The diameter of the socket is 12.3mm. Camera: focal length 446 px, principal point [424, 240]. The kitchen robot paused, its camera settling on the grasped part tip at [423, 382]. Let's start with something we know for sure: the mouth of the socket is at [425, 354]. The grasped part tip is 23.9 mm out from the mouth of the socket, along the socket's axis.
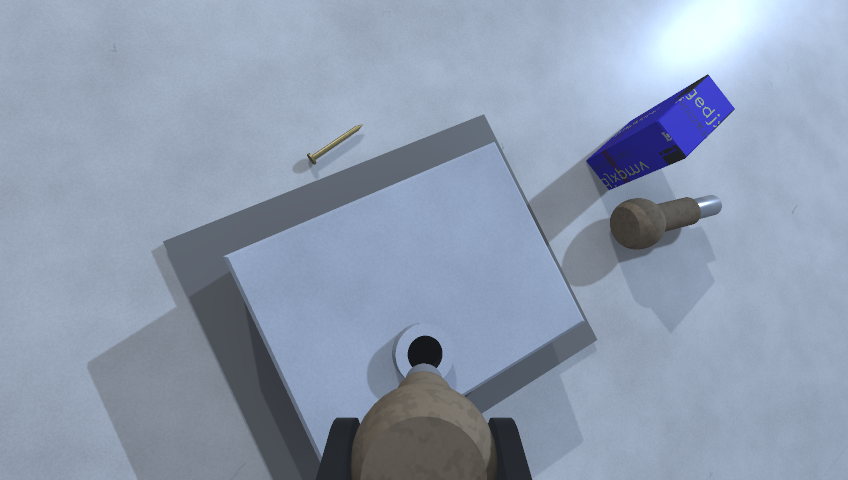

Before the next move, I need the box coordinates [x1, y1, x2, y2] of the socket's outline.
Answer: [407, 335, 442, 372]
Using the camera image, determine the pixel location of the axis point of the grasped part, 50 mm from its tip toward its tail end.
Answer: [423, 461]
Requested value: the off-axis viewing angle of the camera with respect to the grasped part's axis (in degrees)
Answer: 15°
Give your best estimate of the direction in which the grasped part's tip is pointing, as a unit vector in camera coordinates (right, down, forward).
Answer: [0.00, 0.05, 1.00]
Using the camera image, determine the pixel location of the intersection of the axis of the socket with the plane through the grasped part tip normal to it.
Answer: [446, 360]
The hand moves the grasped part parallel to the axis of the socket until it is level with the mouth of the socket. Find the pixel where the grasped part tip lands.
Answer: [406, 372]
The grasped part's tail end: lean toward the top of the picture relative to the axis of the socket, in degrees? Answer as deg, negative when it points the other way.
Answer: -7
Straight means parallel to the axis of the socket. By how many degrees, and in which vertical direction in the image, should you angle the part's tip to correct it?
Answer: 7° down
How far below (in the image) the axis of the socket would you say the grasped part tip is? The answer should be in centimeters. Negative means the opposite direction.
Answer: 0.6
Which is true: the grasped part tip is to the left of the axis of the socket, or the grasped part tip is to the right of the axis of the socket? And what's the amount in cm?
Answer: left, 0.7 cm
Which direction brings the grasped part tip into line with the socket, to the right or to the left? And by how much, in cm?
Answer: right, 0.7 cm
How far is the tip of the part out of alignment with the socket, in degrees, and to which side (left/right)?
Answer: 14 degrees, right
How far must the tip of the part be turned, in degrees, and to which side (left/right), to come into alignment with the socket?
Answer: 14 degrees, left
